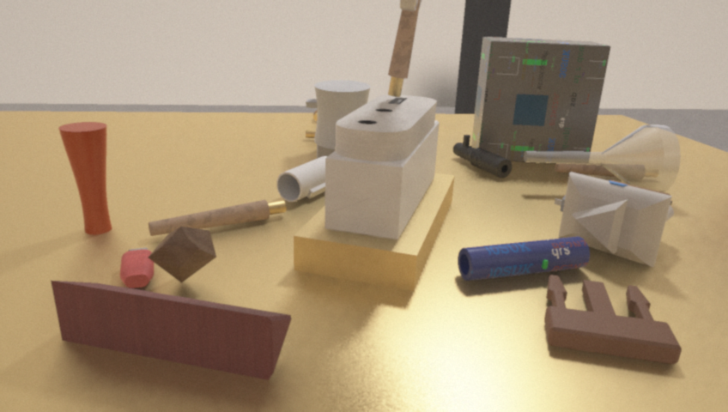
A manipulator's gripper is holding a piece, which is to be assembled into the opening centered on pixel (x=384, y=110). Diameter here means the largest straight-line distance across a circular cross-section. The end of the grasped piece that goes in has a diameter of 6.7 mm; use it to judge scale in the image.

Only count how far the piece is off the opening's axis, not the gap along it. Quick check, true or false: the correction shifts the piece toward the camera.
True

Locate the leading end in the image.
(394, 95)

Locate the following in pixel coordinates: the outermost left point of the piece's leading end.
(387, 94)

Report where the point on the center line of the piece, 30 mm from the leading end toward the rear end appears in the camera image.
(405, 35)

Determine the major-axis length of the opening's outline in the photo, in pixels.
16 px

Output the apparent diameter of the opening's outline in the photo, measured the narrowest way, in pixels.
3 px

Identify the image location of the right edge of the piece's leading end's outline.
(400, 96)

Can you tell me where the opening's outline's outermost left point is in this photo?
(376, 109)

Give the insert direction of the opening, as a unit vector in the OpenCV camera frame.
[-0.04, 0.93, 0.36]

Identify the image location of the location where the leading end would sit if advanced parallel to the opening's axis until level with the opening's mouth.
(393, 99)

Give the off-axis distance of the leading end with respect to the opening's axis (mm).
29.8 mm
